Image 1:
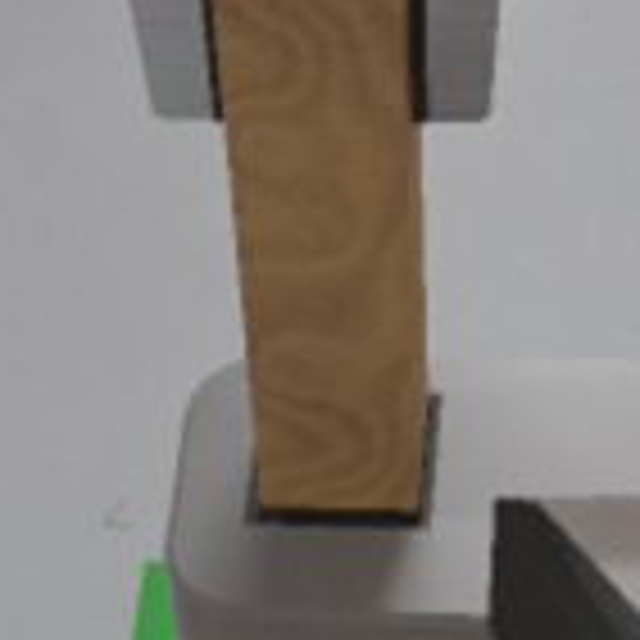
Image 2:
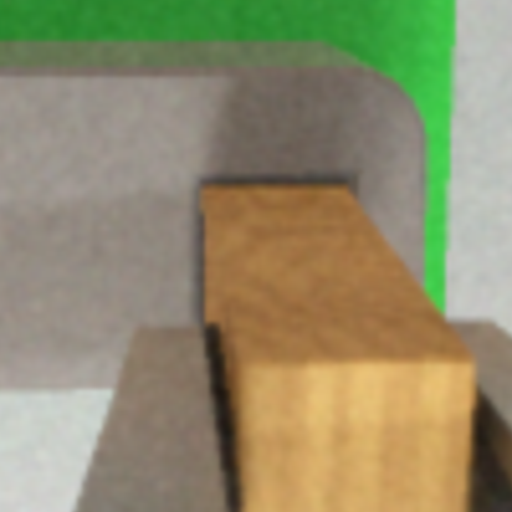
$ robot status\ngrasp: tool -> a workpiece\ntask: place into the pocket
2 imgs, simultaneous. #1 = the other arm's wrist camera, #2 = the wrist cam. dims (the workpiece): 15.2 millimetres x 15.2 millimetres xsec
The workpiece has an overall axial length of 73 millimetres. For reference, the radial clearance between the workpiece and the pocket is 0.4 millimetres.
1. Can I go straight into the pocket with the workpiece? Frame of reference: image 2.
Yes. It's lined up and straight, so guide it straight in.
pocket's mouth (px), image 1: (344, 457)
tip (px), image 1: (345, 451)
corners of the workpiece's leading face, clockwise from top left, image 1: (275, 393), (428, 396), (418, 512), (260, 508)
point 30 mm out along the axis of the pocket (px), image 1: (329, 232)
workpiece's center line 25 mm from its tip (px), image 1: (334, 264)
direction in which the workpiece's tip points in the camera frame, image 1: [0.10, 0.59, 0.80]
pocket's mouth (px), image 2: (275, 257)
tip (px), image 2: (274, 256)
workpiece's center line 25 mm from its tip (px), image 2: (293, 308)
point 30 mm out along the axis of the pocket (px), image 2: (299, 318)
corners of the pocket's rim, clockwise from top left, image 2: (201, 184), (349, 182), (346, 327), (202, 329)
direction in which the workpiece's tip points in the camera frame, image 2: [-0.06, -0.32, 0.94]
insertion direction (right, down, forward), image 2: [-0.06, -0.32, 0.95]
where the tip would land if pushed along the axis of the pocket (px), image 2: (273, 254)
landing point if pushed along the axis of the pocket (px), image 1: (346, 459)
